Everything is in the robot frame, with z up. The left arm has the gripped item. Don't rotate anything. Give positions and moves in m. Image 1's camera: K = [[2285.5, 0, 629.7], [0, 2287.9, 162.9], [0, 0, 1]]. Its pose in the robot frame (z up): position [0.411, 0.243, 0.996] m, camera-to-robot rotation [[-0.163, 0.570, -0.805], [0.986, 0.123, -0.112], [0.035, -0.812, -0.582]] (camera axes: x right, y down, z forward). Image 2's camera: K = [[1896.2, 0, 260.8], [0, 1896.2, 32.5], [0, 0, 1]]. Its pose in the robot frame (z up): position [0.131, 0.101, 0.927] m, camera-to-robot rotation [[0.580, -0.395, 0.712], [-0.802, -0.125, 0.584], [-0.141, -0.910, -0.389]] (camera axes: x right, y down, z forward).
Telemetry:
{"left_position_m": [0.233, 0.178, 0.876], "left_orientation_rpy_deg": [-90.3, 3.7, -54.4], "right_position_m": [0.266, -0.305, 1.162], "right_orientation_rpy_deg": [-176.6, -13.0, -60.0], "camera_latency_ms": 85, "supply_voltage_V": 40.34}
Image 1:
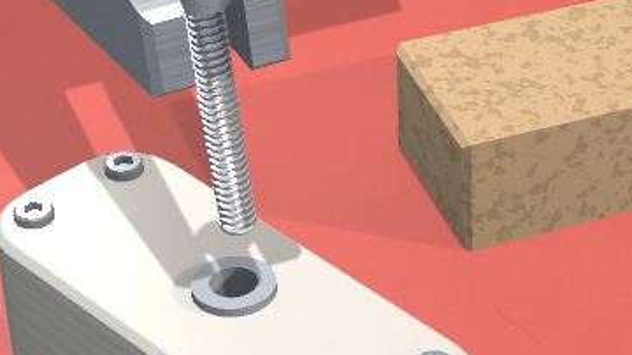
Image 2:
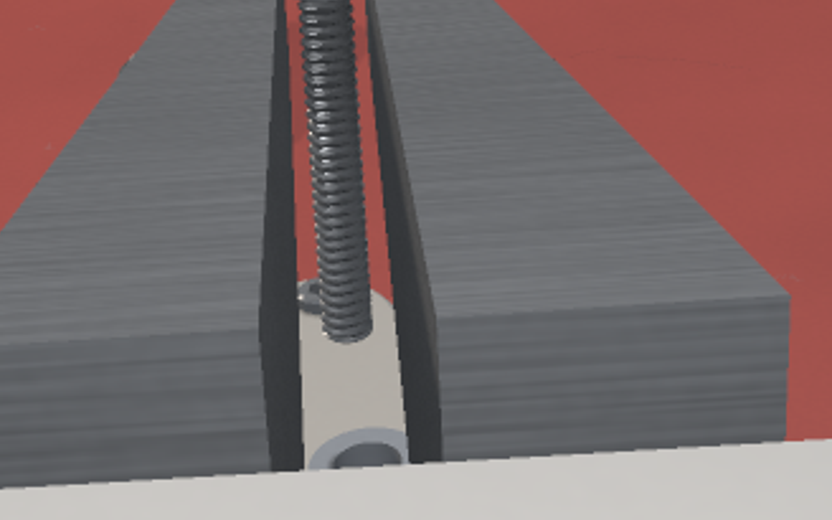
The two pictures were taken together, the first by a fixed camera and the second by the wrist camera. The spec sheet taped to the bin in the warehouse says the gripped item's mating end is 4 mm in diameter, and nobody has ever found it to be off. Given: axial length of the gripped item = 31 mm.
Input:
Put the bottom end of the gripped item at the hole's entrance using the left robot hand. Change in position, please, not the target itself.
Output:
[-0.002, -0.002, -0.010]
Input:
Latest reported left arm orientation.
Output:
[-90.3, 3.7, -54.4]
